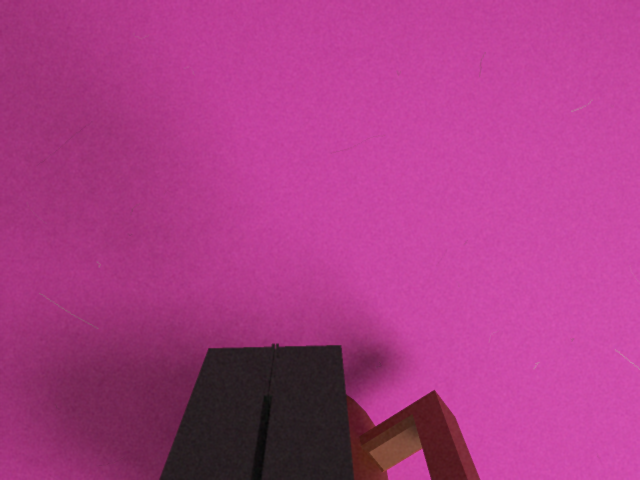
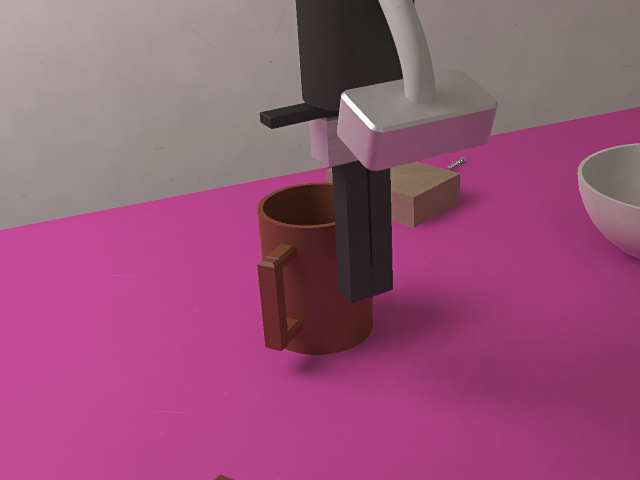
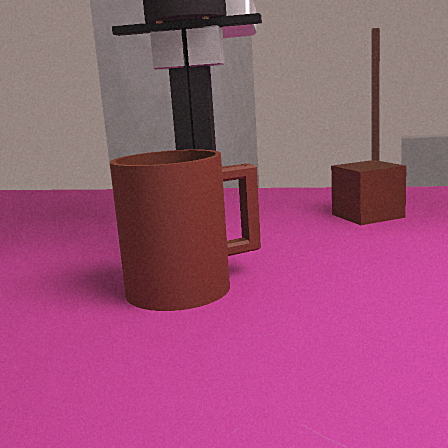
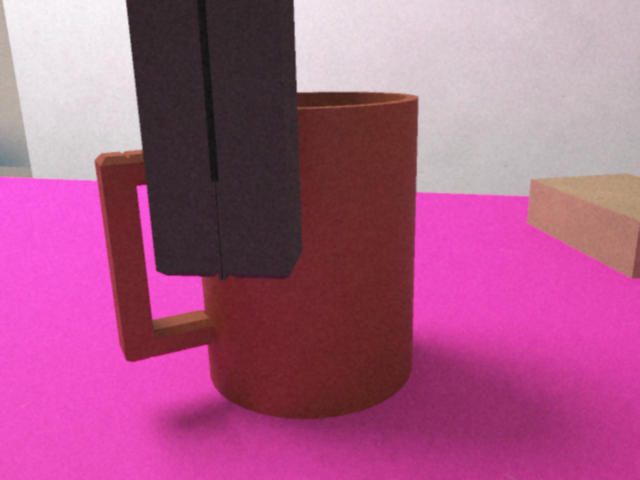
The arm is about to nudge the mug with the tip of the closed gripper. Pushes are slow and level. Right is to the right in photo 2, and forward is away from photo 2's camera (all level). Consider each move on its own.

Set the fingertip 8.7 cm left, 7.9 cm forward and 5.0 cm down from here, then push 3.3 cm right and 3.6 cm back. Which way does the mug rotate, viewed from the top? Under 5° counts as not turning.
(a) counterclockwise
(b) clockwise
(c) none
a

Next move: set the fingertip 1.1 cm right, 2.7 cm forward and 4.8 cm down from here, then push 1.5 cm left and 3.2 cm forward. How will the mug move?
It slides, and turns counterclockwise by about 10° (seen from above).
